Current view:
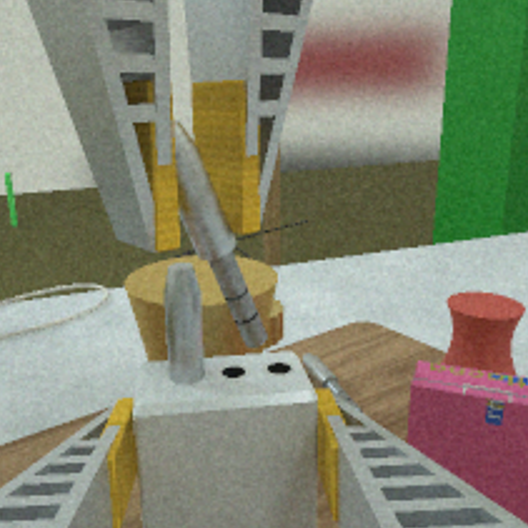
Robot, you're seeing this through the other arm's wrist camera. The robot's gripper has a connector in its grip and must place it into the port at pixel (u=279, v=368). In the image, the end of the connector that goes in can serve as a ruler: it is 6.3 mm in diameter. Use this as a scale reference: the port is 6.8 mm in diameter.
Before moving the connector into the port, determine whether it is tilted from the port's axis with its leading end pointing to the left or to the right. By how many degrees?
Right, 17°
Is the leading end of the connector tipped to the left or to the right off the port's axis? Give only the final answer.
Right
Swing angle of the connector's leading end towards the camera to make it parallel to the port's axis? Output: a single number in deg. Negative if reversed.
16
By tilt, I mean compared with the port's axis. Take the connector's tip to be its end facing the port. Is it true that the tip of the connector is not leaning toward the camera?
Yes
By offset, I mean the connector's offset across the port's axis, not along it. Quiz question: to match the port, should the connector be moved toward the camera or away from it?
Away from it
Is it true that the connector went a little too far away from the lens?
No
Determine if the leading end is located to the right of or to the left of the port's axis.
Left
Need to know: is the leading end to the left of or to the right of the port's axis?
Left
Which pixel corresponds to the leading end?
(257, 341)
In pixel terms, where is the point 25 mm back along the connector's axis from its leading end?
(224, 265)
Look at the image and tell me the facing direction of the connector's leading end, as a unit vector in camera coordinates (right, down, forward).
[0.33, 0.81, 0.49]
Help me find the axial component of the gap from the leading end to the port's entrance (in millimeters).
11.3 mm
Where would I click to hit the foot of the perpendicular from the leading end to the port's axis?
(278, 331)
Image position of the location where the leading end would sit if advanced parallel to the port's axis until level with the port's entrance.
(257, 380)
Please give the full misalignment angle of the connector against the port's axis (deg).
23°
